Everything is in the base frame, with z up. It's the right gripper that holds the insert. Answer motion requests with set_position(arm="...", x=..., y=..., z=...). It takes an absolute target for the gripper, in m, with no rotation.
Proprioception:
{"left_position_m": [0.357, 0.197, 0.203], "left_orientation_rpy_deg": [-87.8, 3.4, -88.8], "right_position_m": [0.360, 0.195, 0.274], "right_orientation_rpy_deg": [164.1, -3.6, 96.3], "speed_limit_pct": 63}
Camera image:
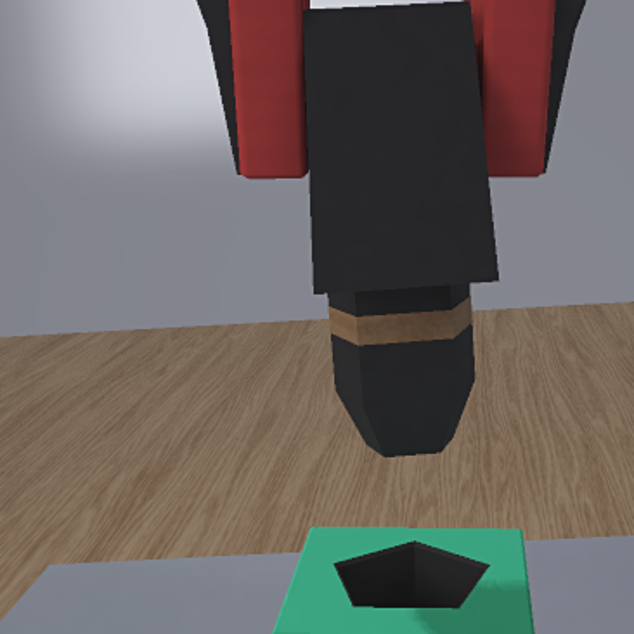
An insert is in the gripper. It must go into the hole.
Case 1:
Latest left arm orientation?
[-87.8, 3.4, -88.8]
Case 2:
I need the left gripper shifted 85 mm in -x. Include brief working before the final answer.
Now at [0.357, 0.197, 0.203]
Move by [-0.085, 0.000, 0.000]
x: 0.357 - 0.085 = 0.272
y: 0.197 + 0.000 = 0.197
z: 0.203 + 0.000 = 0.203
Answer: set_position(arm="left", x=0.272, y=0.197, z=0.203)
